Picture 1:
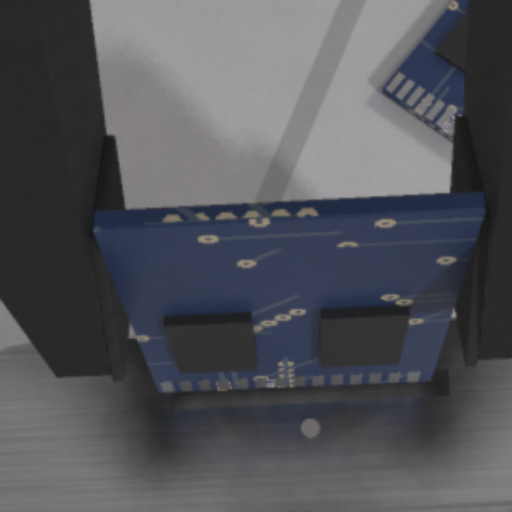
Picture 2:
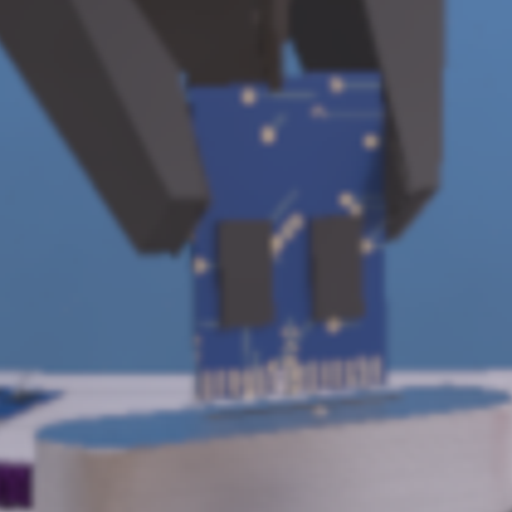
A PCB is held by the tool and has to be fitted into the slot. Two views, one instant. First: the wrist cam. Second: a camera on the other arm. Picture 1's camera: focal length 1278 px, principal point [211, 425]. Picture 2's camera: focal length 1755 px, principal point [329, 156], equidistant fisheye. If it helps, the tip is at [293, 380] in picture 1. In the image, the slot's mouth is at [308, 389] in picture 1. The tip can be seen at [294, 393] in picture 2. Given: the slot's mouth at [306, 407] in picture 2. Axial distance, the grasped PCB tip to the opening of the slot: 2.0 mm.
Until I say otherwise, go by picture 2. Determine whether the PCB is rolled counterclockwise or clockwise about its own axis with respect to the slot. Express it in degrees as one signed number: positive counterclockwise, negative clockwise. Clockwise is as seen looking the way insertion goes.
-1

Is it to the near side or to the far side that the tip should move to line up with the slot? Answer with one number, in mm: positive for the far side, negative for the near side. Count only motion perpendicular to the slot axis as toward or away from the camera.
0.1

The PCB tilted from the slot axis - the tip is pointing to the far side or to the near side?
Near side

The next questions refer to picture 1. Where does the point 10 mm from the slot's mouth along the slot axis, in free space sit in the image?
[308, 367]

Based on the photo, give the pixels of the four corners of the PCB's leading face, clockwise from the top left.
[159, 378], [429, 367], [430, 381], [159, 393]

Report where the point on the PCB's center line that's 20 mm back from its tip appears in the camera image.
[291, 318]

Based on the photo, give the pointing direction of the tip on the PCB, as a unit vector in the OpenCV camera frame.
[0.07, 0.25, 0.96]

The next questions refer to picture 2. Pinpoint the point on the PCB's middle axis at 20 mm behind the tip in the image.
[290, 250]

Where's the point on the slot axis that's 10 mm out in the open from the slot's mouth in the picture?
[306, 336]

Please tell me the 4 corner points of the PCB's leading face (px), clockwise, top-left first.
[195, 401], [383, 383], [388, 384], [200, 402]

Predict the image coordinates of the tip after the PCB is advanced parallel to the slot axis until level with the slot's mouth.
[294, 407]

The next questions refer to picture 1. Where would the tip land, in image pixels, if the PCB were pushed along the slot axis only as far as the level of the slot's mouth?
[293, 384]

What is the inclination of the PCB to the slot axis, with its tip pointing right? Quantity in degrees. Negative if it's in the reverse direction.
0
